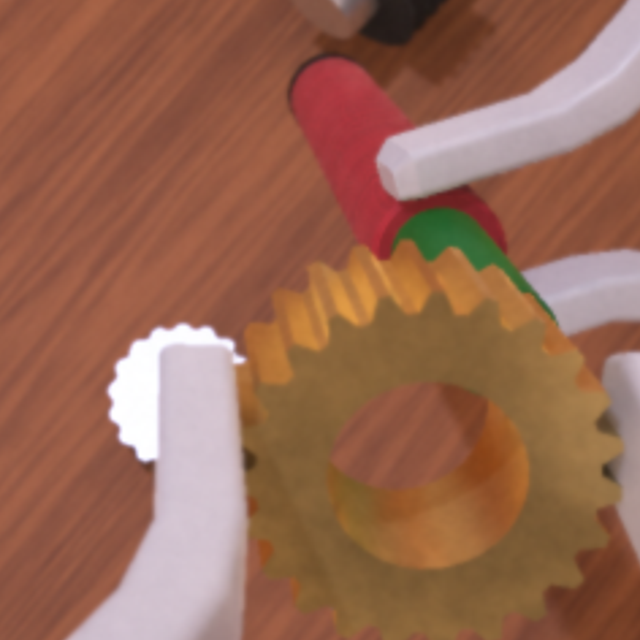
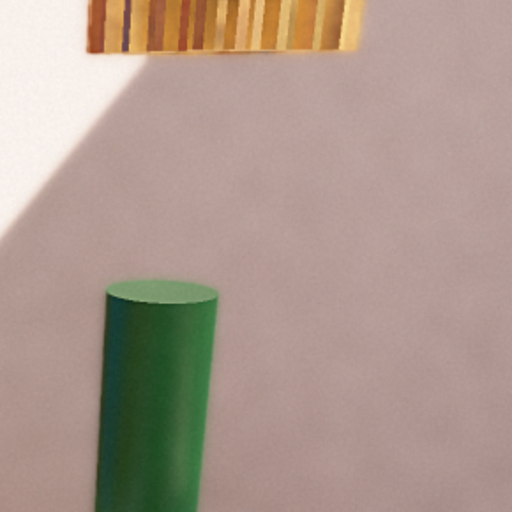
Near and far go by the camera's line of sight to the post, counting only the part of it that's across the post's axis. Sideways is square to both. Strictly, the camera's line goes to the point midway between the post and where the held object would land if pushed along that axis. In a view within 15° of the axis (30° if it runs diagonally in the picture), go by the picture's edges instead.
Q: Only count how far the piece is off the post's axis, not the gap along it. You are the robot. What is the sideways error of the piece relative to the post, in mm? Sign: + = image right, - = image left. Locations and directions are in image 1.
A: -9.3 mm

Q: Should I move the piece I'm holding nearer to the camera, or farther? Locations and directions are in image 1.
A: I should move it farther.

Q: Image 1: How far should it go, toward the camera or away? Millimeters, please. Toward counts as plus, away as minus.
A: -8.2 mm

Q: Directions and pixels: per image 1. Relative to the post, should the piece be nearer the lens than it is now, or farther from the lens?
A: Farther
